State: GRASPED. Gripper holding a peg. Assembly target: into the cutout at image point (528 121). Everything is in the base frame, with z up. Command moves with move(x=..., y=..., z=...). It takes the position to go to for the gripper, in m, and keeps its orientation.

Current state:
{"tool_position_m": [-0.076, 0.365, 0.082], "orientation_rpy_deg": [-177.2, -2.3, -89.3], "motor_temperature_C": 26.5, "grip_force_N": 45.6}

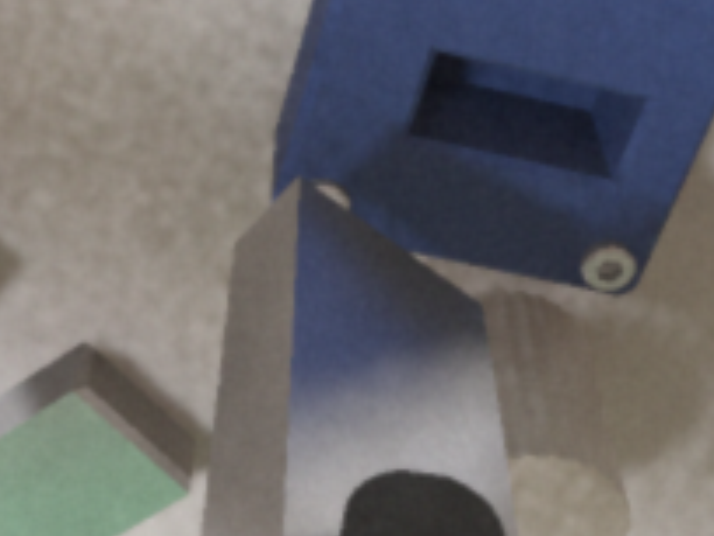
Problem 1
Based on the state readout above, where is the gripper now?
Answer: [-0.076, 0.365, 0.082]

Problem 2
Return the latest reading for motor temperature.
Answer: 26.5 C

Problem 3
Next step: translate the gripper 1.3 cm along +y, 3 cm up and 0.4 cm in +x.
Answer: move(x=-0.072, y=0.378, z=0.112)
